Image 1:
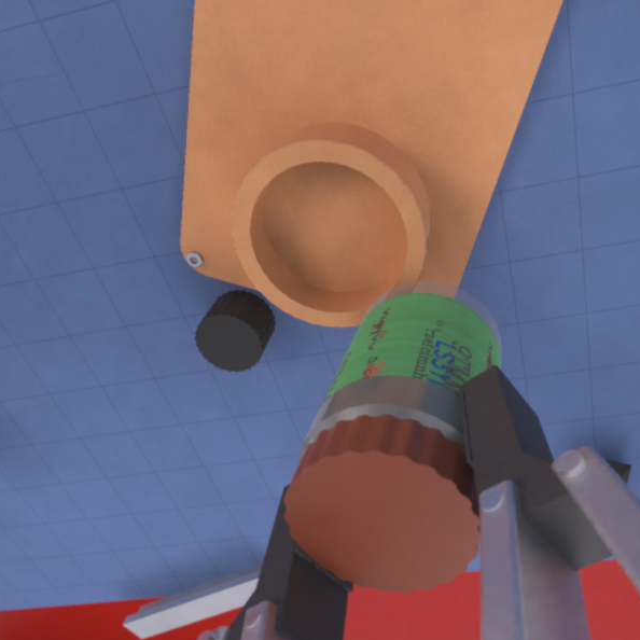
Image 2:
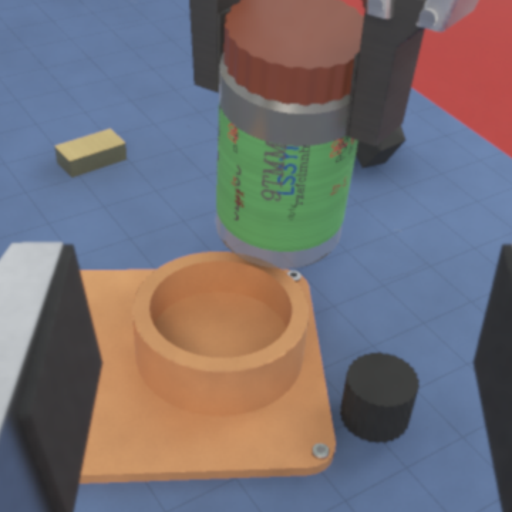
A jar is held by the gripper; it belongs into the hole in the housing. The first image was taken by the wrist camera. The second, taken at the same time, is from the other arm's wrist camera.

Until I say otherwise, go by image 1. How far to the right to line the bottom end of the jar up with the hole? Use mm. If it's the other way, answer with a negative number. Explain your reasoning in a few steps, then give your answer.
Leading end at [430, 343], hole at [328, 242]
Gap along the axis ≈ 3.1 mm
Pushed straight in, it lands at [430, 338]
Its miss has a component of 121.4 px to the right
Scale that way ≈ 3.23 px/mm
Offset = 121.4 / 3.23 = 37.6 mm
=> -37.6
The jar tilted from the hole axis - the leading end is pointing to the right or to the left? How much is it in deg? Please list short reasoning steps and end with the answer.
Leading end at [430, 343]
50 mm back along its center line: [403, 442]
If it were straight, that would be at [421, 446]
The difference has a component of 17.9 px to the left
At about 3.9 px/mm, that's 17.9 / 3.9 = 4.6 mm
Its rear end leans asin(4.6 / 50) = 5° that way, so its leading end points to the right
=> Right, 5 degrees
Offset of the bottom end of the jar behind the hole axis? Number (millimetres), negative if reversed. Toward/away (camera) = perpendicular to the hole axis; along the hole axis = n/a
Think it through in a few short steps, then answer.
Image 1: leading end at [430, 343], hole at [328, 242]
Image 2: leading end at [278, 227], hole at [221, 306]
Let g be the gap along the axis, d the offset away from image 1's camera, and s the offset to the right in image 1
s ≈ 37.6 mm
In image 1 it looks 14.2 mm out along the axis: 0.43 g + 0.88 d - 0.21 s = 14.2
In image 2 it looks 29.3 mm out along the axis: 0.73 g + 0.06 d + 0.68 s = 29.3
Solving: g = 3.2 mm, d = 23.6 mm
=> 23.6
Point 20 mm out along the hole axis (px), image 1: [315, 271]
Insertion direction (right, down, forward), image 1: [0.06, -0.58, 0.81]
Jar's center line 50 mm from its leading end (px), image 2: [290, 111]
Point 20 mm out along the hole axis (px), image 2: [222, 259]
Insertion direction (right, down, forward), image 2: [-0.07, 0.71, 0.70]
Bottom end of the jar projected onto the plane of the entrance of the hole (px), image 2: [277, 234]
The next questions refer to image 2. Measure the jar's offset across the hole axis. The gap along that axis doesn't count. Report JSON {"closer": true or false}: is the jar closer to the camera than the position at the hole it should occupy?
{"closer": false}
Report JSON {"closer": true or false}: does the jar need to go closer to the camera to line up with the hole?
{"closer": true}
